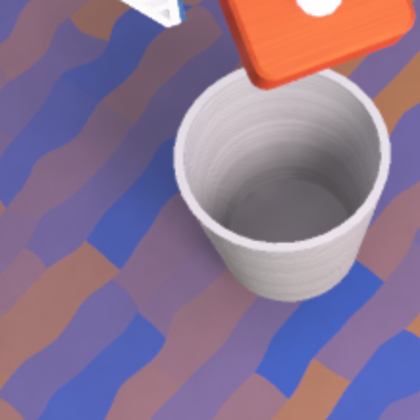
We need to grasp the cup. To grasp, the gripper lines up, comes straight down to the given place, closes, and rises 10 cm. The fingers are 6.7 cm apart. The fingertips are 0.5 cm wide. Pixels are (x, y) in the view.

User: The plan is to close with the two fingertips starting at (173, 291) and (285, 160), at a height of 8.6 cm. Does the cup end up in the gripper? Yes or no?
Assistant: No
